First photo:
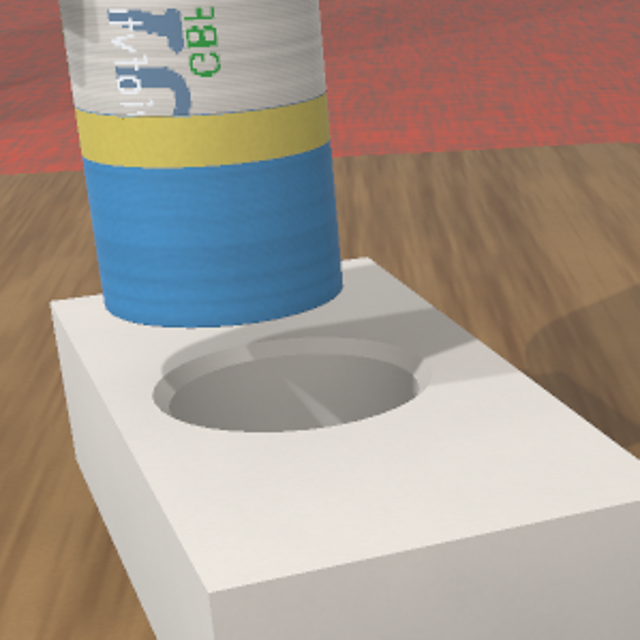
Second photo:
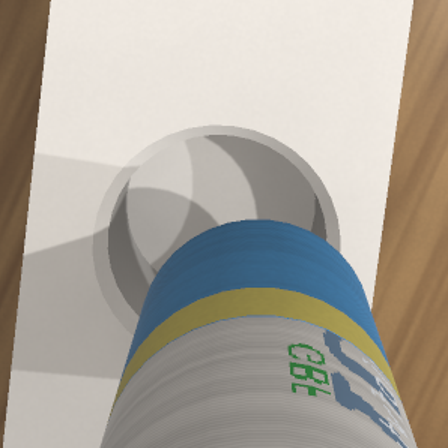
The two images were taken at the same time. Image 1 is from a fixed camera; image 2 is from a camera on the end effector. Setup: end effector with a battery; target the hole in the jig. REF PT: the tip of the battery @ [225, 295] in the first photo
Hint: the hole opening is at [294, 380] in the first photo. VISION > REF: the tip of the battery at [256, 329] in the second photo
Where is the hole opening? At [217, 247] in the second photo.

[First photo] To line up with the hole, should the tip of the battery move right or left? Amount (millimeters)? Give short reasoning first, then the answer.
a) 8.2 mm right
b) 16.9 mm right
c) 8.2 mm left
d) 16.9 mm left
Tip at [225, 295], hole at [294, 380]
Gap along the axis ≈ 11.7 mm
Pushed straight in, it lands at [235, 374]
Its miss has a component of 57.9 px left
Scale that way ≈ 7.1 px/mm
Offset = 57.9 / 7.1 = 8.2 mm
=> a
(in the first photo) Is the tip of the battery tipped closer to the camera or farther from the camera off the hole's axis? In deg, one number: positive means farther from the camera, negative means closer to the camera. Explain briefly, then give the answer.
If it were straight, the battery would be seen about 74° from end-on
It's seen about 75° from end-on
Its tail end leans 75 - 74 = 1° farther from the camera, so its tip points closer to the camera
=> -1
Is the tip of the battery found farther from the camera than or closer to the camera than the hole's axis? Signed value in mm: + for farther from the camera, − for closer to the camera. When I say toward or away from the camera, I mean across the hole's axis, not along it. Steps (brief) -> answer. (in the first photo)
The first photo: tip at [225, 295], hole at [294, 380]
The second photo: tip at [256, 329], hole at [217, 247]
Let g be the gap along the axis, d the offset away from the first photo's camera, and s the offset to the right in the first photo
s ≈ -8.2 mm
In the first photo it looks 12.7 mm out along the axis: 0.94 g + 0.33 d + 0.01 s = 12.7
In the second photo it looks 10.8 mm out along the axis: 0.37 g + 0.9 d - 0.23 s = 10.8
Solving: g = 11.8 mm, d = 5.0 mm
=> 5.0
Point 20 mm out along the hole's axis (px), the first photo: [279, 242]
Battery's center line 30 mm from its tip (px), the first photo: [199, 76]
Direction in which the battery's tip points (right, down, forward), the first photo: [0.03, 0.92, 0.40]
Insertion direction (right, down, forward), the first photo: [0.02, 0.91, 0.42]
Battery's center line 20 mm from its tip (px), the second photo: [257, 420]
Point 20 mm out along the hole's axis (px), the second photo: [211, 306]
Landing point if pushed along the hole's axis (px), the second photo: [254, 292]
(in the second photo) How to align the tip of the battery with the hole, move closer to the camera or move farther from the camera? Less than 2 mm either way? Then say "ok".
Closer
